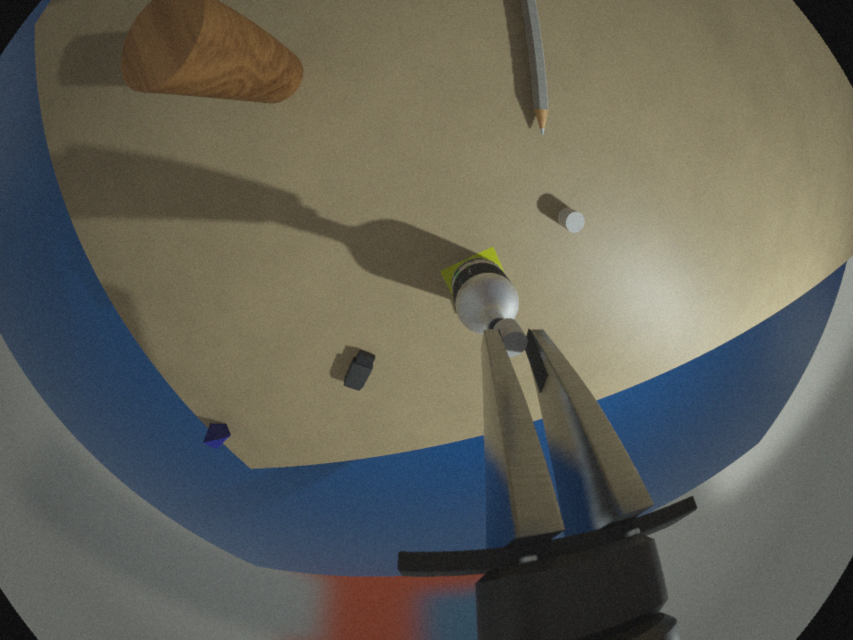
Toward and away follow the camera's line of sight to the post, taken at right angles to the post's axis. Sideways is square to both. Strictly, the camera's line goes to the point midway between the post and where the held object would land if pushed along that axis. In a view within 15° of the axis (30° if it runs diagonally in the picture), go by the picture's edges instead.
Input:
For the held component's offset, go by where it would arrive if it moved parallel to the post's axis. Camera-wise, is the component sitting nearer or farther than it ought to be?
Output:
farther
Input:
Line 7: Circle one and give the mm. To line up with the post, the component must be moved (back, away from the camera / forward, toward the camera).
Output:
Forward, toward the camera, 2.1 mm
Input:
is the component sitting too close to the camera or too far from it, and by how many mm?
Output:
too far from the camera, 2.1 mm
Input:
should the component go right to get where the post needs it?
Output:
no
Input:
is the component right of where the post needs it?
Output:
yes
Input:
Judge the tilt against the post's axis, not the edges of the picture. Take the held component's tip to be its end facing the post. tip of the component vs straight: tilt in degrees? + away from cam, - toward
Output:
-5°
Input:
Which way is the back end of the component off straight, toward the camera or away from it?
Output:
Away from the camera, by 5°.
